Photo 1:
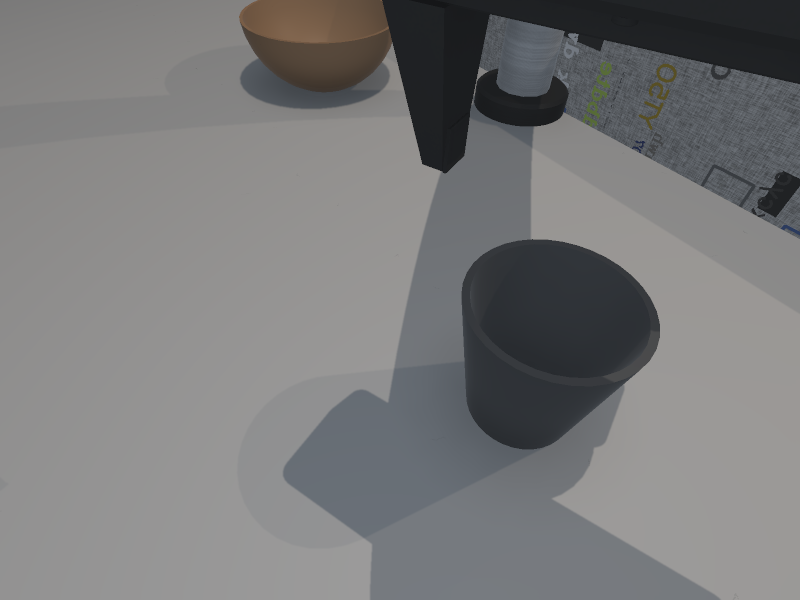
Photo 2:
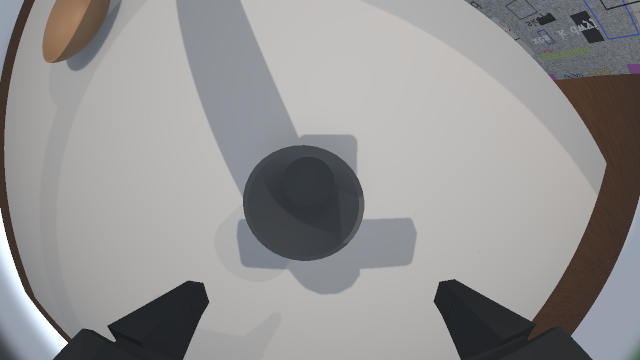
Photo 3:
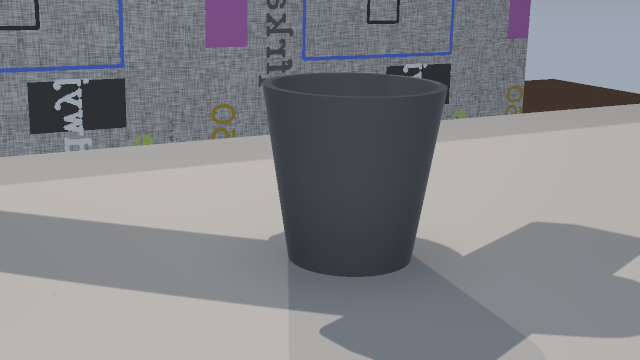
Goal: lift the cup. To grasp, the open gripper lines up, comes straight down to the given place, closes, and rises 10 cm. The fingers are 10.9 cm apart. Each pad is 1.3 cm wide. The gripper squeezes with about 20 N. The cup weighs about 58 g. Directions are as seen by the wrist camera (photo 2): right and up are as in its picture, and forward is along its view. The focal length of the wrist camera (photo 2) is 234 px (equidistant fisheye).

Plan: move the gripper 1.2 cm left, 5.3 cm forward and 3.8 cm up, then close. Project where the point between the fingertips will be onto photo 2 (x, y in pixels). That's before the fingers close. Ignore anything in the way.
(301, 203)

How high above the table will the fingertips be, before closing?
7.8 cm

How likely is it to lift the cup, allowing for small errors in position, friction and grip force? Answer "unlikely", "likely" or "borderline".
borderline

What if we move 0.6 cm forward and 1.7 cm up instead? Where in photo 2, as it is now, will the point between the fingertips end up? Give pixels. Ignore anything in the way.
(321, 260)

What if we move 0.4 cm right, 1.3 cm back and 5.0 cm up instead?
(332, 189)
